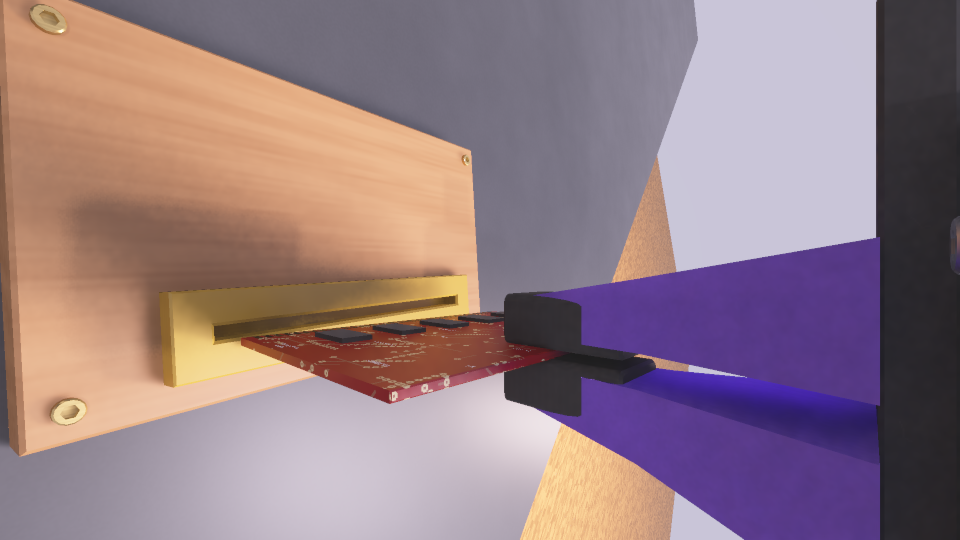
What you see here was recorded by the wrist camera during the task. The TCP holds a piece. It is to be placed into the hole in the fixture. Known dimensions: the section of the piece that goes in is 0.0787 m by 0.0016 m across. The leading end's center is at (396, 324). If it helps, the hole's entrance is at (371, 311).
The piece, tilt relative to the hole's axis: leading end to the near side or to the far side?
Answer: Far side
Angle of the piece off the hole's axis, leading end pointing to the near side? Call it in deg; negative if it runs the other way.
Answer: -9
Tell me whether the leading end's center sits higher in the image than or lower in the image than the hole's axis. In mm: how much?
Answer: Lower, 3.3 mm
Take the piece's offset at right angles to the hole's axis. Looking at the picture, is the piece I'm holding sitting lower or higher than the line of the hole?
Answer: lower
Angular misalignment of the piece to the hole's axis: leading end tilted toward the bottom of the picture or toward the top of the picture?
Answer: Up
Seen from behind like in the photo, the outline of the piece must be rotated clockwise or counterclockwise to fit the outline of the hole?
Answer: counterclockwise
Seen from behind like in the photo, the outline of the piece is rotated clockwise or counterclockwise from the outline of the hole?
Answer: clockwise
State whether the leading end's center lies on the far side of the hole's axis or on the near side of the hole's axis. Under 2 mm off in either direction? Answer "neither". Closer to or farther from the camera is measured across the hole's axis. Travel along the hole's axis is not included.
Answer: Far side
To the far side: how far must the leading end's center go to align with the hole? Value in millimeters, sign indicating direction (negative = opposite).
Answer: -3.8
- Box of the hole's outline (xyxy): [217, 295, 456, 340]
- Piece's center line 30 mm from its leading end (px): (473, 335)
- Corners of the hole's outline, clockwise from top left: (217, 326), (455, 295), (456, 303), (218, 340)
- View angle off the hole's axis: 41°
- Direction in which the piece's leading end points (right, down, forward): [-0.72, 0.00, 0.69]
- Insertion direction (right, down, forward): [-0.83, 0.05, 0.56]
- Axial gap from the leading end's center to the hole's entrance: 6.6 mm
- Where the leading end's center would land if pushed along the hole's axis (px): (380, 323)
